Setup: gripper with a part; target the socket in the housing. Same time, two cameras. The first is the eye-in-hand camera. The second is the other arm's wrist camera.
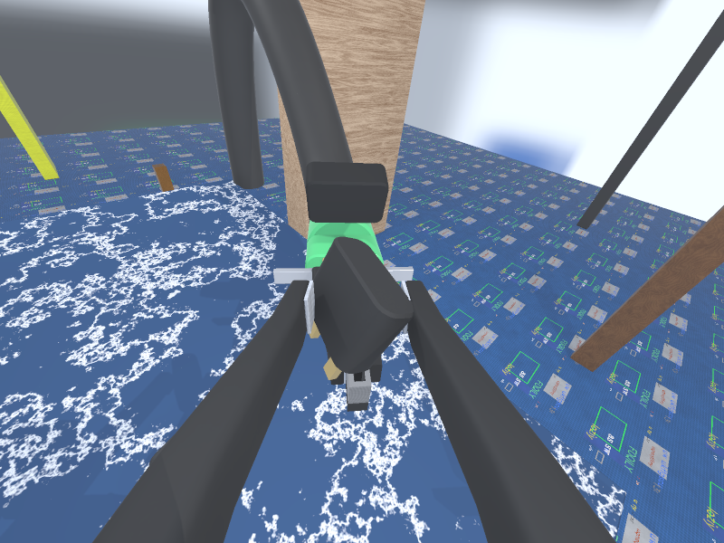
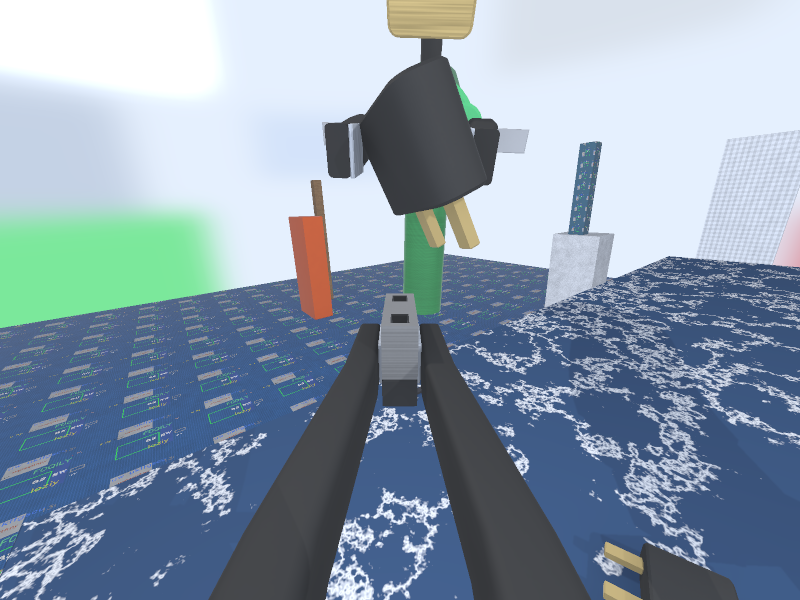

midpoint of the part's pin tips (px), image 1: (320, 352)
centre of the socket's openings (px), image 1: (357, 355)
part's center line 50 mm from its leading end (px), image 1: (373, 271)
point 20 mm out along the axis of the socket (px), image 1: (359, 332)
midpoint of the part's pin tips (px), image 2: (452, 246)
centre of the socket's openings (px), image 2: (399, 307)
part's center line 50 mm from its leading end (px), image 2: (393, 98)
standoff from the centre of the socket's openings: 19.9 mm
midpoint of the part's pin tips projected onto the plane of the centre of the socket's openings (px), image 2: (450, 298)
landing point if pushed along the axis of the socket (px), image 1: (321, 375)
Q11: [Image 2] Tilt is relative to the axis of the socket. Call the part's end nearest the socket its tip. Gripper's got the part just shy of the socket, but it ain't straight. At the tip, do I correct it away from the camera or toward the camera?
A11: Toward
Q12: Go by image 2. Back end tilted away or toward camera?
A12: toward
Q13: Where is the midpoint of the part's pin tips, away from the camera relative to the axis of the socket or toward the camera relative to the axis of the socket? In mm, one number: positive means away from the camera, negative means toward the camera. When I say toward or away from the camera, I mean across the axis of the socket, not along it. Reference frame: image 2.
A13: +12.0
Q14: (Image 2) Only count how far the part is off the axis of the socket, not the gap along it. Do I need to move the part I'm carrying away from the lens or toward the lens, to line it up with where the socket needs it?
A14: I need to move it toward the lens.
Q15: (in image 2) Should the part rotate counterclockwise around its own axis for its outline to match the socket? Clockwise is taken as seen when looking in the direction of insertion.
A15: no
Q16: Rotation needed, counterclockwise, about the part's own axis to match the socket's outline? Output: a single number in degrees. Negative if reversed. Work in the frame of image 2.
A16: -23
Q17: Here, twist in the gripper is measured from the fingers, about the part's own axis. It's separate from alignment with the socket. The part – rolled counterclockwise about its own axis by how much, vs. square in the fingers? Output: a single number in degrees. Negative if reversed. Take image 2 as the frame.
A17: +30
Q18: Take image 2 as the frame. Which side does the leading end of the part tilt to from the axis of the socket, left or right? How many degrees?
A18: right, 24°
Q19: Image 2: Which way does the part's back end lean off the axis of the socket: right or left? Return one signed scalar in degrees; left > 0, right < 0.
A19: +24
